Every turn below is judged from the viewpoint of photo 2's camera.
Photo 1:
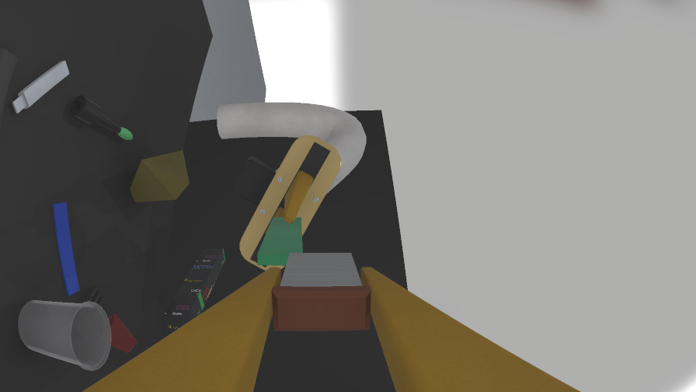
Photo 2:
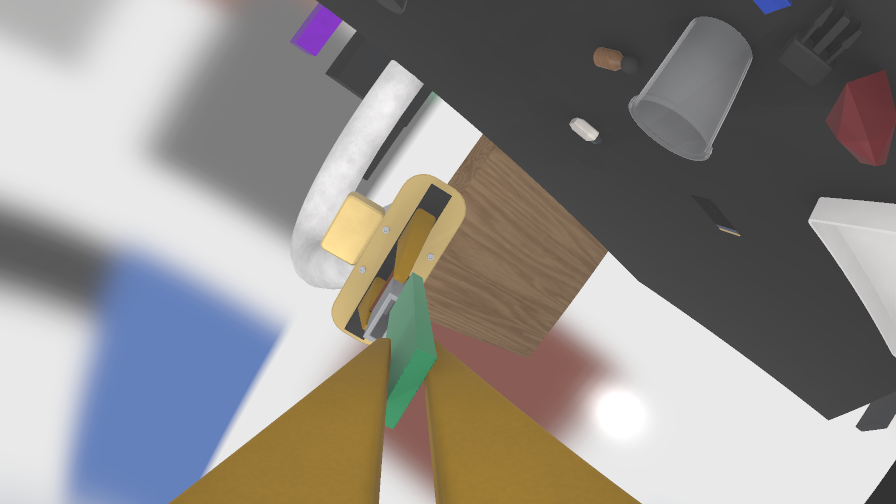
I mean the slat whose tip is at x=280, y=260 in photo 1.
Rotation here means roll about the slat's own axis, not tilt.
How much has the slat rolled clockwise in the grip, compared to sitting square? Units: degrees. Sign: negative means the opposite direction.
27.7
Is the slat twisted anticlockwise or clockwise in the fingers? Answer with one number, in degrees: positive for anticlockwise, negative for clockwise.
-27.7
